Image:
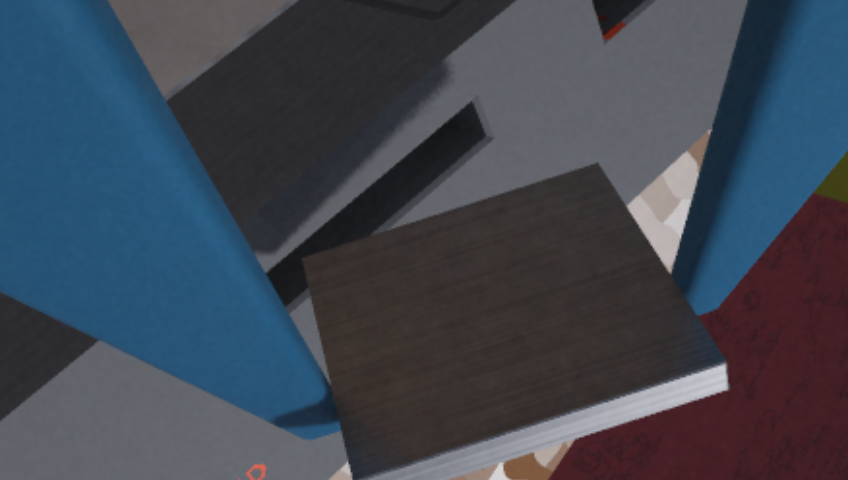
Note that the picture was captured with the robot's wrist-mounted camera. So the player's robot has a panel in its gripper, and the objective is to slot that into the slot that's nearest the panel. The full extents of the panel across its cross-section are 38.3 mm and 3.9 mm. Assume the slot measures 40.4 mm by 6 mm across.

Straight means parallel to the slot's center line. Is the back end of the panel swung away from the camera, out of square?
No

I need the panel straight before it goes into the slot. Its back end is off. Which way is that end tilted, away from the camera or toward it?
Toward the camera.

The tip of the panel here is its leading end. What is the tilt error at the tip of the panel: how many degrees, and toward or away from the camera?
17.1° away from the camera

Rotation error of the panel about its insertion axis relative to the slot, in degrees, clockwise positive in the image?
+8.0

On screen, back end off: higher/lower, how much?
Lower, 22.9°

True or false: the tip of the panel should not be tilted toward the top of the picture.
True

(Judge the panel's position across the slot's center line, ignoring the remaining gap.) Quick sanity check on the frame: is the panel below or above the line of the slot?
Above
